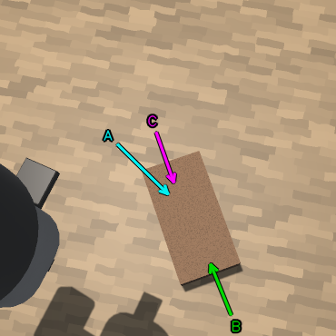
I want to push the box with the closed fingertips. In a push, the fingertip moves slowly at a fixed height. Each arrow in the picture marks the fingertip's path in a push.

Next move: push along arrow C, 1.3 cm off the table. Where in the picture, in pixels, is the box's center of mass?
(190, 218)

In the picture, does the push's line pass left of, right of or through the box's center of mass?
Through it

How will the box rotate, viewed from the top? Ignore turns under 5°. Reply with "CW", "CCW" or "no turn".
no turn
